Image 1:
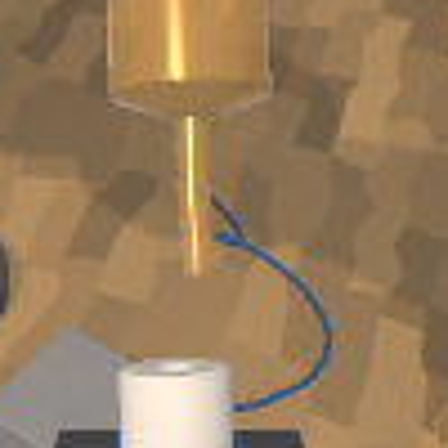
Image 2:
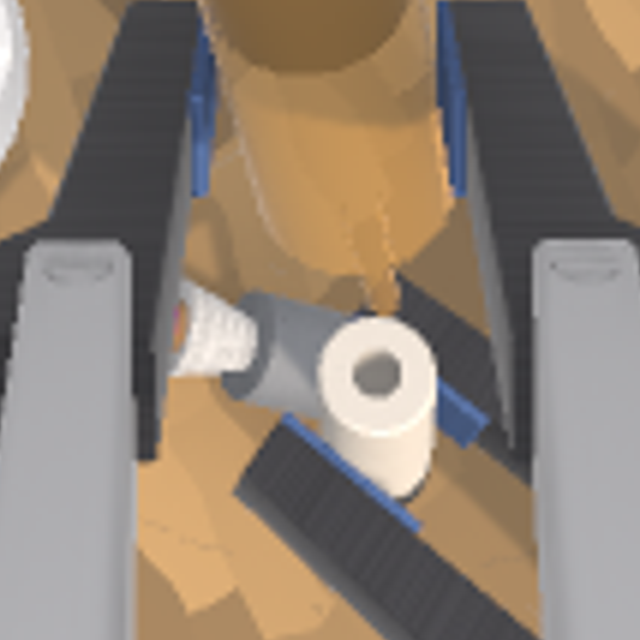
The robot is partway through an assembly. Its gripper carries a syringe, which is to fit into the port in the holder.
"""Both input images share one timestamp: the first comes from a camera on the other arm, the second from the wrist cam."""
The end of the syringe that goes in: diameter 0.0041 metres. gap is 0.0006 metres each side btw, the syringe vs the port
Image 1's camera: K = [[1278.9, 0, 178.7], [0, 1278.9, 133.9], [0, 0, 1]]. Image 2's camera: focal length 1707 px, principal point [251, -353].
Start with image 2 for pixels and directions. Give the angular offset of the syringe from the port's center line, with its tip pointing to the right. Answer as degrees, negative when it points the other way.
8

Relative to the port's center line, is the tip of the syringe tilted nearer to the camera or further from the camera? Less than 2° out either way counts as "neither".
nearer

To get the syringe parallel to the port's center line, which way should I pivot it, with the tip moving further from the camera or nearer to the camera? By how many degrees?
5° further

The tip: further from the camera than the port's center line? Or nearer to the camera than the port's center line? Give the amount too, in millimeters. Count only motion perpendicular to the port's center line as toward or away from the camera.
3 mm further

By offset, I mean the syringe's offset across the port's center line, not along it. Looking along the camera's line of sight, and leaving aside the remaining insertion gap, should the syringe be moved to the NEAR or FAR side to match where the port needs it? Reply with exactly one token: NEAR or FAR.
NEAR
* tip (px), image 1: [197, 276]
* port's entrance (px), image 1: [174, 367]
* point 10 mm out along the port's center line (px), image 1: [171, 281]
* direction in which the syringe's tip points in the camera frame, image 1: [0.04, 0.98, -0.18]
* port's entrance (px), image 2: [377, 373]
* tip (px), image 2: [383, 301]
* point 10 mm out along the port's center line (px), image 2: [377, 333]
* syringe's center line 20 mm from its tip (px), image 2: [358, 194]
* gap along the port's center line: 10 mm
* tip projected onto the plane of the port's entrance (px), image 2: [383, 343]
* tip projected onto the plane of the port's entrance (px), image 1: [200, 364]

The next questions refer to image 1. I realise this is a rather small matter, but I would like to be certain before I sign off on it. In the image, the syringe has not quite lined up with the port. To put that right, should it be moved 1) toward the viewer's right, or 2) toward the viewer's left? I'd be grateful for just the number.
2
